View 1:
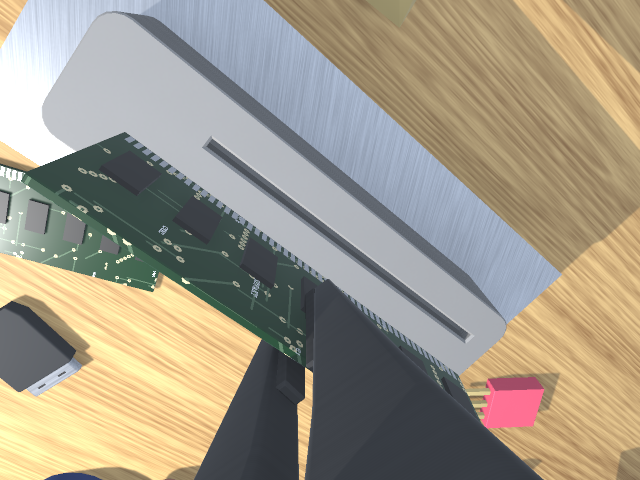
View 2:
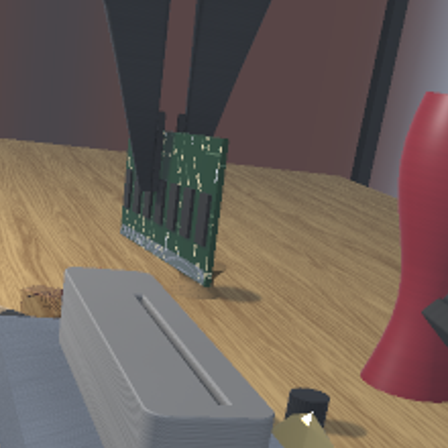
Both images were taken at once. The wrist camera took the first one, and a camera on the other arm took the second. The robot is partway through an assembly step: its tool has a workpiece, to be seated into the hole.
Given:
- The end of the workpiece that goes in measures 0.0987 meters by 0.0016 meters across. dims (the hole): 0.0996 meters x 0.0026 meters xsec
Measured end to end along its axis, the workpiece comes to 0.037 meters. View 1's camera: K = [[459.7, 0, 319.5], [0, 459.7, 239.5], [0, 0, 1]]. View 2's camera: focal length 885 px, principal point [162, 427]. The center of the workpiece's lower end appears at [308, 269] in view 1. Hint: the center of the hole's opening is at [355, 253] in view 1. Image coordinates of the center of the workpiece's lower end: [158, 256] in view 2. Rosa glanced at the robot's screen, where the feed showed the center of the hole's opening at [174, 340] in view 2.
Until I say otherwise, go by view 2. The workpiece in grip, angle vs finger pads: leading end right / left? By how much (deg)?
0.0°

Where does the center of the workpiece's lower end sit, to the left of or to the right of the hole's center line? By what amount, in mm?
left, 8.5 mm

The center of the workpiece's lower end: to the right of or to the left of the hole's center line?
left

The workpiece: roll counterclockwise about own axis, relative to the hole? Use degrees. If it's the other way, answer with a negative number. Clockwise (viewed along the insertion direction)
0.8

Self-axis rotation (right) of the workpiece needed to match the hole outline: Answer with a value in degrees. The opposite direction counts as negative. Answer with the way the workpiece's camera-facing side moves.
-0.8

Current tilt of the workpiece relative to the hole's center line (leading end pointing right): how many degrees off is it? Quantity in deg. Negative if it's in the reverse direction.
1.6

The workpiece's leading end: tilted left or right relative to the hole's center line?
right

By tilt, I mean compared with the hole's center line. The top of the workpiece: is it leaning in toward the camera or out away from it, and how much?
Out away from the camera, 4.2 degrees

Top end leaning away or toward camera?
away

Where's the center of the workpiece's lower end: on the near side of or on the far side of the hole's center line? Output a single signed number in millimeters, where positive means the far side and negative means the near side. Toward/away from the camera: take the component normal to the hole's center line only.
13.8

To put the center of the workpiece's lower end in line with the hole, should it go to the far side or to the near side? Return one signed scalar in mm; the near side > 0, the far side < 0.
13.8

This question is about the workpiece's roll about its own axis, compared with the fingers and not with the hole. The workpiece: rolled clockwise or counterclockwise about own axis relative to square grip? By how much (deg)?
counterclockwise, 10.4°

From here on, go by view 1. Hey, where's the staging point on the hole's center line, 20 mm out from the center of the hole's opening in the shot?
[368, 288]

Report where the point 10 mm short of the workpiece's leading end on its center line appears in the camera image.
[309, 289]

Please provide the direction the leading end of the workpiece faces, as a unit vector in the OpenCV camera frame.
[-0.03, -0.37, 0.93]

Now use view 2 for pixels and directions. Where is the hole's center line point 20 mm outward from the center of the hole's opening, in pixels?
[184, 275]

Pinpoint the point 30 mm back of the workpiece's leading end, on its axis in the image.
[168, 154]

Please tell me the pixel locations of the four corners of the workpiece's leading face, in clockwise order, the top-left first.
[121, 235], [126, 235], [207, 285], [201, 285]

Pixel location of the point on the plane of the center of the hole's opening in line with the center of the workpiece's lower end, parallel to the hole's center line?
[149, 323]

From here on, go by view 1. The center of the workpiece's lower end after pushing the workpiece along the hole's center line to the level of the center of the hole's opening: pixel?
[303, 233]

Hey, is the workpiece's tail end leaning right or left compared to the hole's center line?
left

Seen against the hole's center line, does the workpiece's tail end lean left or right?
left
